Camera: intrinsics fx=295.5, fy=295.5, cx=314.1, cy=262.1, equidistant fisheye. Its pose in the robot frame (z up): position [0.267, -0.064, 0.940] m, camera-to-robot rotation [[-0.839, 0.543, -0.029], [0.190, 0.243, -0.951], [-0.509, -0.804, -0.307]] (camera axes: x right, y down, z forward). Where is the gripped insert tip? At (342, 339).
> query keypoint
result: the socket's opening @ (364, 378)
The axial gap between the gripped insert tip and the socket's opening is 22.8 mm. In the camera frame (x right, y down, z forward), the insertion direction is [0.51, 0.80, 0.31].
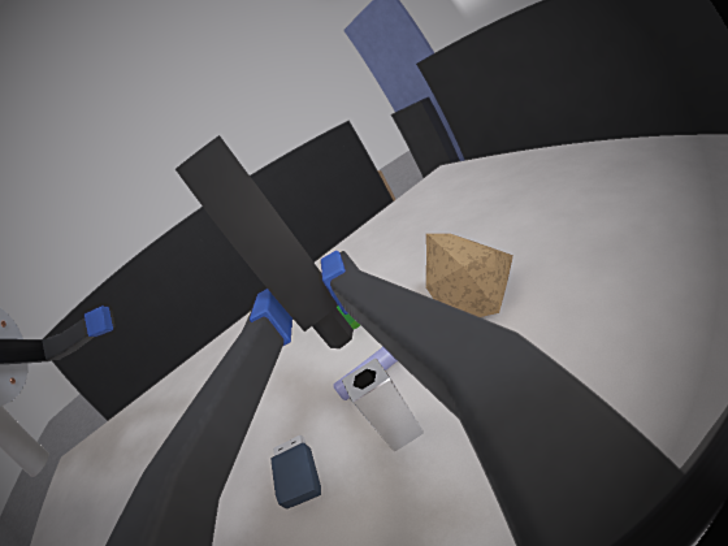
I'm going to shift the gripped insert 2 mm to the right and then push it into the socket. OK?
No. That move goes the wrong way. Tilt the gripped insert's rear end 4 degrees to the right and 4 degrees toward the viewer, pivoting on its tip. Twist it 4 degrees clockwise, as seen from its rear end. Move the gripped insert 2 mm to the left. Then guide it straight in.

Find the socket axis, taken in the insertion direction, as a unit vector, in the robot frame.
[0.00, 0.00, -1.00]

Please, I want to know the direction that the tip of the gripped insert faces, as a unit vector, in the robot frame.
[-0.07, 0.07, -0.99]
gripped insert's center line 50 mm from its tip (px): (256, 230)
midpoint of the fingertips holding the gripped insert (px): (306, 288)
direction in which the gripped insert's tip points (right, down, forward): [0.58, 0.78, 0.24]
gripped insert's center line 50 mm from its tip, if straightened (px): (265, 224)
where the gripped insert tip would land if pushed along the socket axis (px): (368, 377)
